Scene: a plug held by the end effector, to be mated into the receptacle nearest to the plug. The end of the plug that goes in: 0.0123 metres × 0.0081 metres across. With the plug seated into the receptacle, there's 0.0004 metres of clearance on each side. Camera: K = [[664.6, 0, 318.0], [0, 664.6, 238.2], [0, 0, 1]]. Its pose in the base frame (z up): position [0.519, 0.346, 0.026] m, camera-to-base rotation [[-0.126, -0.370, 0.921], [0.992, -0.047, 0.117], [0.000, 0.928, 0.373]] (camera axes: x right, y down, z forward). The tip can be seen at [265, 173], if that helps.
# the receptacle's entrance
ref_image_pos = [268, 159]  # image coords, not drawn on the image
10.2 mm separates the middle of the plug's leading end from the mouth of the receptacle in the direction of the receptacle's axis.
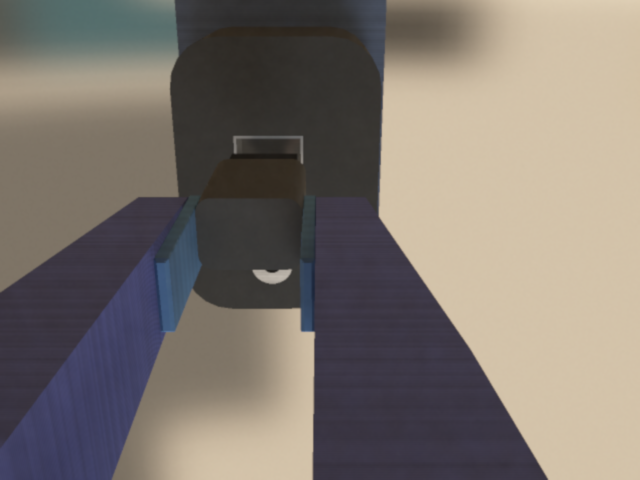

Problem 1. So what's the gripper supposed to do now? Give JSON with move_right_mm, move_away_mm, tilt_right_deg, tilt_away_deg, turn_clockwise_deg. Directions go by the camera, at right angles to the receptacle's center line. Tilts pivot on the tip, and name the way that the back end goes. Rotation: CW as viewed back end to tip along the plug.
{"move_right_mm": 0.0, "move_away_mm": 0.0, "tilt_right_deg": 0, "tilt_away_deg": 0, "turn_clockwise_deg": 0}
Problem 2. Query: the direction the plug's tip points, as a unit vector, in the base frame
[0.99, 0.13, 0.00]
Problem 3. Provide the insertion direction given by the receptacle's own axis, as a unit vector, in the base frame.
[0.99, 0.12, 0.00]
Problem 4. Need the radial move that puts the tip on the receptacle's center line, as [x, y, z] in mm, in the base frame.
[0.0, 0.0, 0.0]
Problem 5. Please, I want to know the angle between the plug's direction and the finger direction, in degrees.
0 deg
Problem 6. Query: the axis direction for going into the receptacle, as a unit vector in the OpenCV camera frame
[0.00, -0.37, 0.93]
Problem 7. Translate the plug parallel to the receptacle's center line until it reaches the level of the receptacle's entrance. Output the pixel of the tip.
[269, 159]
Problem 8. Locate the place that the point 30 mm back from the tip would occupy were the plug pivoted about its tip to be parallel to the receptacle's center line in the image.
[251, 230]
